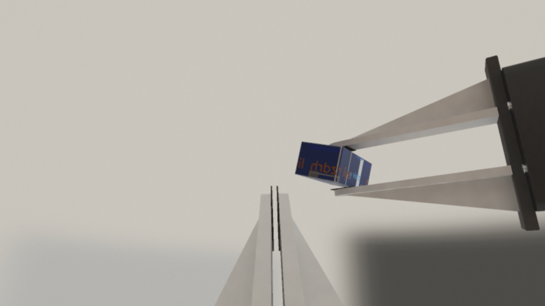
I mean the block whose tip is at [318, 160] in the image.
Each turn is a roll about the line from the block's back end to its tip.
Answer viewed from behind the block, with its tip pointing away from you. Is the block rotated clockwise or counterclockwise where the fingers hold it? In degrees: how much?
counterclockwise, 19°
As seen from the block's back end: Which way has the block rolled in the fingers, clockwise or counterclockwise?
counterclockwise
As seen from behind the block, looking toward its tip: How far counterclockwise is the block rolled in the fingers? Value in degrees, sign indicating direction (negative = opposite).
19
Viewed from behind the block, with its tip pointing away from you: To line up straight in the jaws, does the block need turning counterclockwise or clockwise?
clockwise
